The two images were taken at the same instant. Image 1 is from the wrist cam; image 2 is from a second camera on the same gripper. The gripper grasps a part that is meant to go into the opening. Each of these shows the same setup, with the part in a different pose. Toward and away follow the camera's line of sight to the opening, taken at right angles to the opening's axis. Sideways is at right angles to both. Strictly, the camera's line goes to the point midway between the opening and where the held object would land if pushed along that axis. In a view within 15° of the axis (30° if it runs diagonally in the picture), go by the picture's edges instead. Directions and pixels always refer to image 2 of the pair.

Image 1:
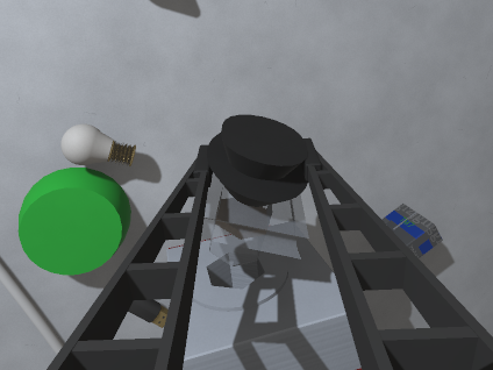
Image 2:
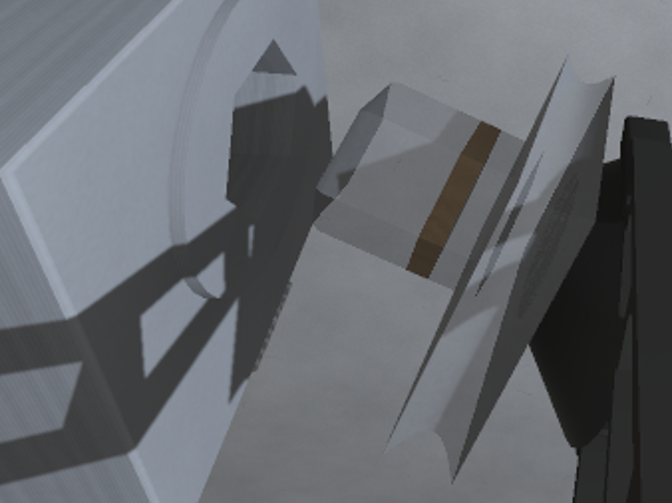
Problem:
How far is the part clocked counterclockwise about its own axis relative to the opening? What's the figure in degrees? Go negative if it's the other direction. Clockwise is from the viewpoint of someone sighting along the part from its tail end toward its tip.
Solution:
-15.5
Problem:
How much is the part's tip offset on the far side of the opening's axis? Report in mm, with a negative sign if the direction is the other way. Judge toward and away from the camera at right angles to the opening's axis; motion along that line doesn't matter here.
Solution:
-2.5
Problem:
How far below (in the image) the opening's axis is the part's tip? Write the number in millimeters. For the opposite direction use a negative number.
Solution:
+2.4
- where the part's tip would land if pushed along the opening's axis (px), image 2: (257,144)
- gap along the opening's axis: 14.3 mm

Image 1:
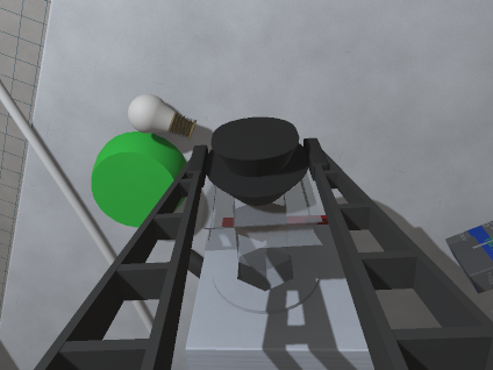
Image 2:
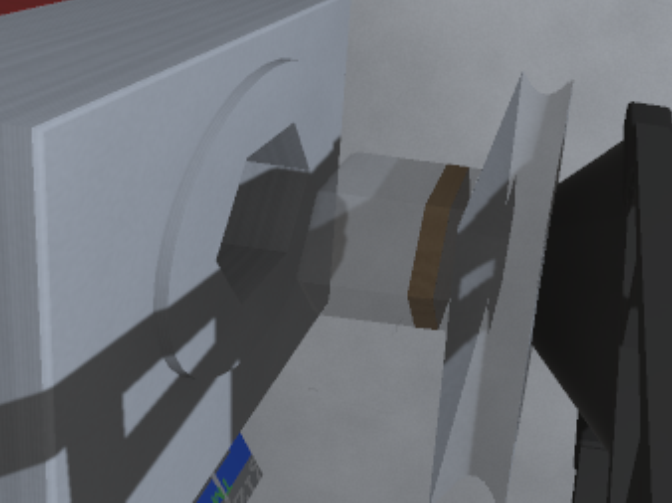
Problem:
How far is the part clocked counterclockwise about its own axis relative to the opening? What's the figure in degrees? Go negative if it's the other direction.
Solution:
+2.8
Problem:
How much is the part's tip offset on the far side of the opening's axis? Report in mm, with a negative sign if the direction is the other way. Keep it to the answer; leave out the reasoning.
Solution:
-3.3
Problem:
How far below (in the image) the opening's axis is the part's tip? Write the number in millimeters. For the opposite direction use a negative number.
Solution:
+1.8
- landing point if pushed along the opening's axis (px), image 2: (256,219)
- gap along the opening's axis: 12.0 mm

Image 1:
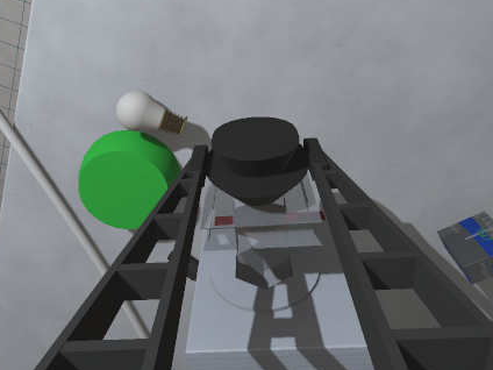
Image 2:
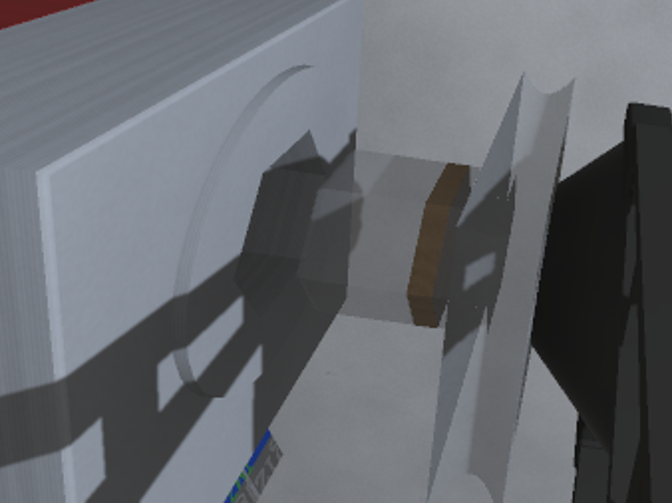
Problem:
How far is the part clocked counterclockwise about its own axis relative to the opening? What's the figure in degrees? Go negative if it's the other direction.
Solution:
0.0
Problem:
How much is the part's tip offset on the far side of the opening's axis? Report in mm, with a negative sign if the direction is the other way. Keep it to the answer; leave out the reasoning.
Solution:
0.0
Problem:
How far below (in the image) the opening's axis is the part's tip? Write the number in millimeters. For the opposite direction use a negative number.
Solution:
0.0
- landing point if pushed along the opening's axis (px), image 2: (286,220)
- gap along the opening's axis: 7.5 mm

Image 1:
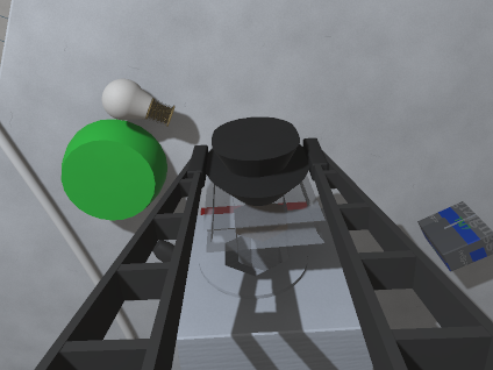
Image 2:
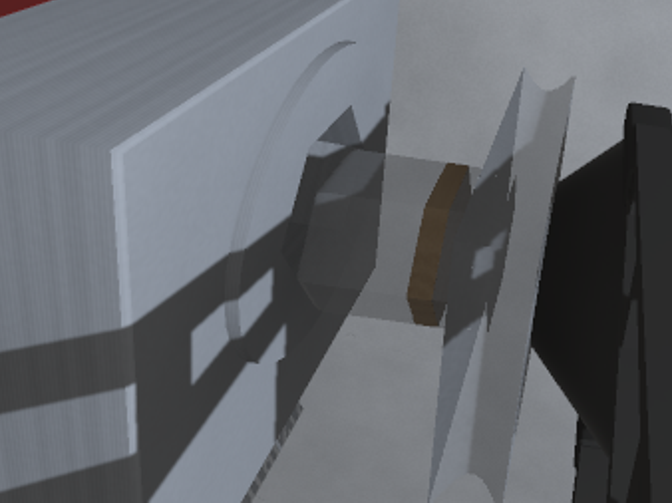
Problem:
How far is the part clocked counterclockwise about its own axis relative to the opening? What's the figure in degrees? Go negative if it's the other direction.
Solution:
-0.1
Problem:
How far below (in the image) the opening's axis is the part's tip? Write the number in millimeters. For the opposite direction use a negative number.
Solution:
+5.0
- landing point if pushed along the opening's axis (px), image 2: (319,225)
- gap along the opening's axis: 2.1 mm

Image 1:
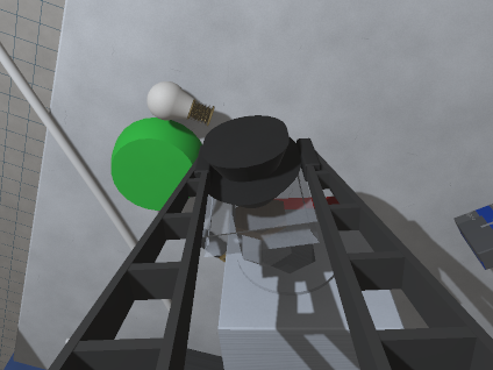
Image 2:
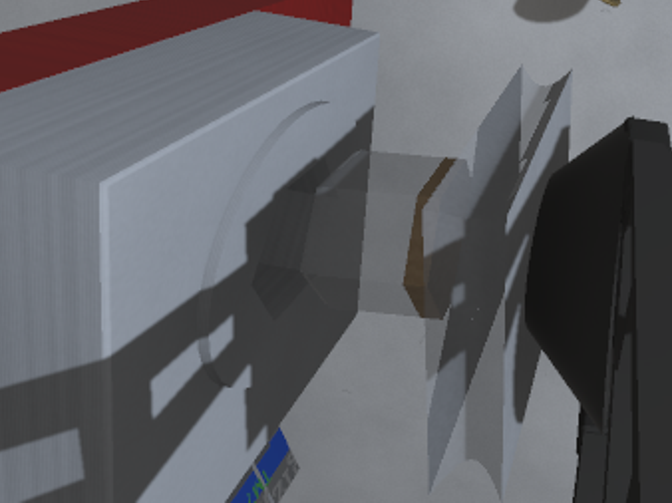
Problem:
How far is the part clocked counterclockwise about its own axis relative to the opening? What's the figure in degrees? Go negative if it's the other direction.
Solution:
+2.6
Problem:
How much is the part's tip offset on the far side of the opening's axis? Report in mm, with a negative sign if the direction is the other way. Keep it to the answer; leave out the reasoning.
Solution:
-13.6
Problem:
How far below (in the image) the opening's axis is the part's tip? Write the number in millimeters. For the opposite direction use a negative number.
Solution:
-2.9
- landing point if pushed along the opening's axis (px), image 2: (272,213)
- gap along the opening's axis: 11.5 mm
